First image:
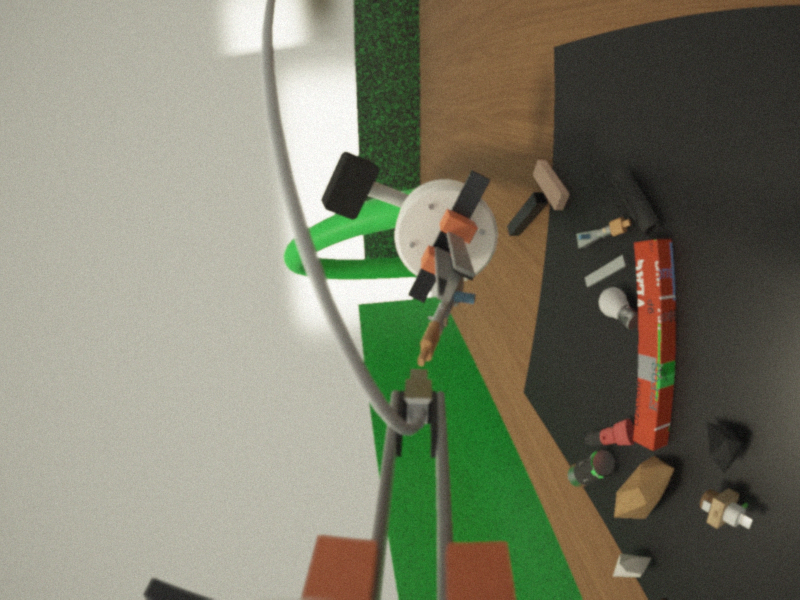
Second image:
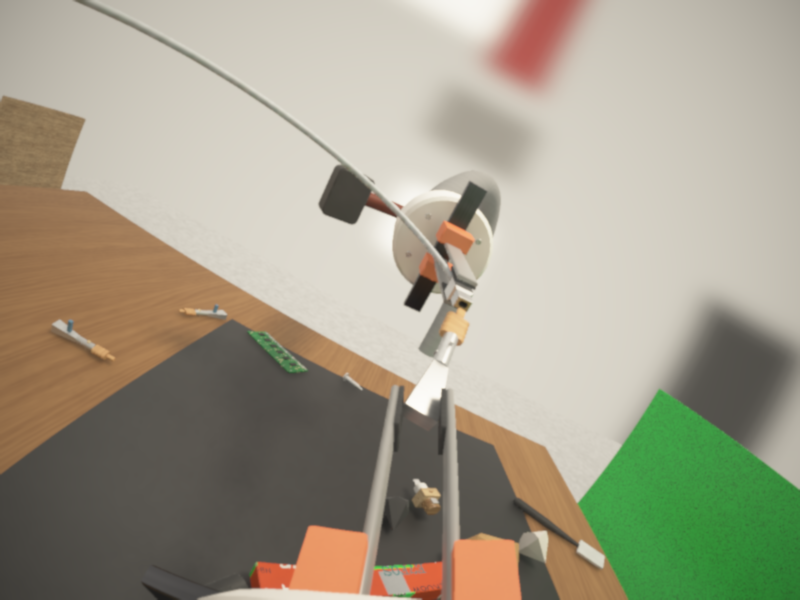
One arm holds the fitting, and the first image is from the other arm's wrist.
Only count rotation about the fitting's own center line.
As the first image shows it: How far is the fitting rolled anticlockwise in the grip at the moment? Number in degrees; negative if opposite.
25
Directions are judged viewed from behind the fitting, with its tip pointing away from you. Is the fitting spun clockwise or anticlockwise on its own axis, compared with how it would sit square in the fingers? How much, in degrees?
25 degrees clockwise
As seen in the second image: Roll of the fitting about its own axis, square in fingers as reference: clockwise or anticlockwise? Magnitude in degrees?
25 degrees clockwise
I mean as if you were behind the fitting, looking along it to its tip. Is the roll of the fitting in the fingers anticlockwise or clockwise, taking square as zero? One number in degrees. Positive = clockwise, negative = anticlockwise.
25
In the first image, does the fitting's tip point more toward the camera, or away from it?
Toward
